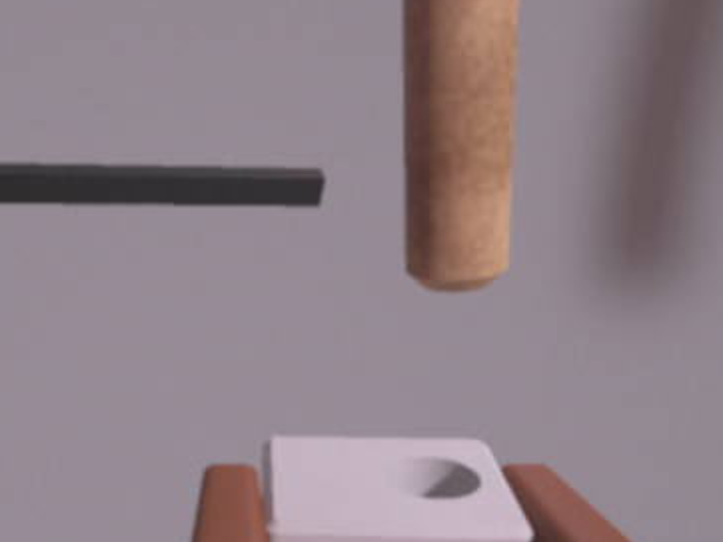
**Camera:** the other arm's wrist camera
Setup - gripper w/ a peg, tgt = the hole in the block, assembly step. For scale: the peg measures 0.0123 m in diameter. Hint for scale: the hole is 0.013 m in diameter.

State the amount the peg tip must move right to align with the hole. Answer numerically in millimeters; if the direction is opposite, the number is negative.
0.0
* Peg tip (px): [455, 283]
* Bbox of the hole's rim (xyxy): [384, 456, 481, 499]
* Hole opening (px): [432, 476]
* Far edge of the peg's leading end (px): [456, 274]
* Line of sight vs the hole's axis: 64°
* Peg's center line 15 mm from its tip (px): [457, 157]
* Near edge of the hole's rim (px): [430, 498]
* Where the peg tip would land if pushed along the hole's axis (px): [432, 476]

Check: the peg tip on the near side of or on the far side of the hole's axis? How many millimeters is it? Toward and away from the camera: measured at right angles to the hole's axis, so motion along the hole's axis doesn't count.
0.0 mm
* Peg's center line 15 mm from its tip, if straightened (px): [470, 156]
